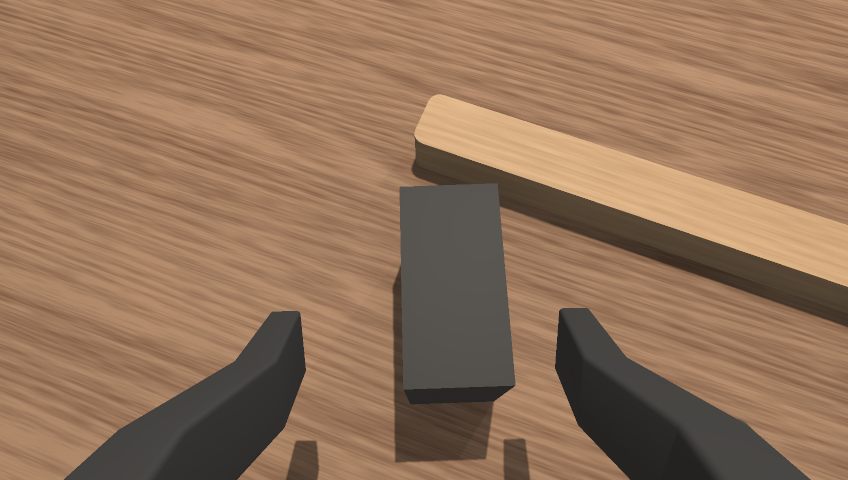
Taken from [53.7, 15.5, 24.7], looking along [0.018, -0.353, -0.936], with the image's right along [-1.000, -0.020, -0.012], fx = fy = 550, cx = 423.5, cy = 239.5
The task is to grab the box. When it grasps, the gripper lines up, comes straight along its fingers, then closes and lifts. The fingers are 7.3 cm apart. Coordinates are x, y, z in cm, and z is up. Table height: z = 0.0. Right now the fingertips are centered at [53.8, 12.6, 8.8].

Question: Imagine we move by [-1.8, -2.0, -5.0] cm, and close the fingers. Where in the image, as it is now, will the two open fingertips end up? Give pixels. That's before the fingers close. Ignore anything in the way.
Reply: [381, 313] and [571, 311]

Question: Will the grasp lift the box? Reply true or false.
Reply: true

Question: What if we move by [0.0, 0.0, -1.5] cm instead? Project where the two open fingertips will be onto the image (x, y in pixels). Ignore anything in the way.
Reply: [313, 351] and [546, 349]

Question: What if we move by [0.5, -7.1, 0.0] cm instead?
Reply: [310, 128] and [528, 125]

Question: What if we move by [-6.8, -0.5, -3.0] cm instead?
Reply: [521, 346] and [737, 344]

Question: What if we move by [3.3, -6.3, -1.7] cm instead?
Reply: [239, 173] and [443, 170]

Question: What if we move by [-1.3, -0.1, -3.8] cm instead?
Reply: [363, 358] and [570, 356]

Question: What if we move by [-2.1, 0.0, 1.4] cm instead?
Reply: [370, 334] and [647, 331]
